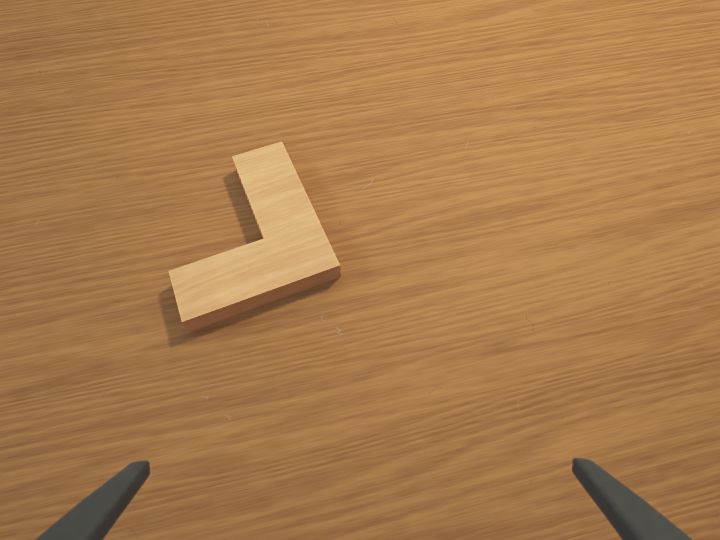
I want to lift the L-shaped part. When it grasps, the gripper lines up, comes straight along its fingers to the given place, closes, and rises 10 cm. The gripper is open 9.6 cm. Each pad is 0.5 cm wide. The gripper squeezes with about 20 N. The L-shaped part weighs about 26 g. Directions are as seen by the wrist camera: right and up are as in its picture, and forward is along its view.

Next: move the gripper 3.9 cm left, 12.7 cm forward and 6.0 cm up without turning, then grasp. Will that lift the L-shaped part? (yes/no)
no

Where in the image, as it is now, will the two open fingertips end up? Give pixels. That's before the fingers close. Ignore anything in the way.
[180, 238] and [379, 236]

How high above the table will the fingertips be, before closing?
1.5 cm

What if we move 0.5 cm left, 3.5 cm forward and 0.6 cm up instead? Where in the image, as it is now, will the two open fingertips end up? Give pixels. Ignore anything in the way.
[182, 399] and [505, 398]

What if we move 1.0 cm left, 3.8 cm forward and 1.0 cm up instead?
[171, 385] and [486, 383]
